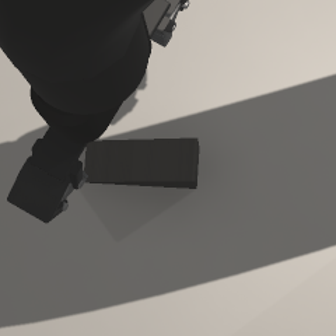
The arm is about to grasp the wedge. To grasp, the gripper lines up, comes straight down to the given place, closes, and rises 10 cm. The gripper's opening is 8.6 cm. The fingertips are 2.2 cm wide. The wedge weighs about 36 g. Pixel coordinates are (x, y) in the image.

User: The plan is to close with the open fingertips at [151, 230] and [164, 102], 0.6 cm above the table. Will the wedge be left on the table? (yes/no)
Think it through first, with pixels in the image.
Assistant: Way in: clear.
The fingers overlap it by 2.3 cm from their tips.
Width at the pads: 2.7 cm
Once gripped, the pads press on it head-on.
Weight: about 36 g
Center of mass: [156, 163], 0.1 cm horizontally from the middle of where it's gripped
The pads can hold that.
Answer: no
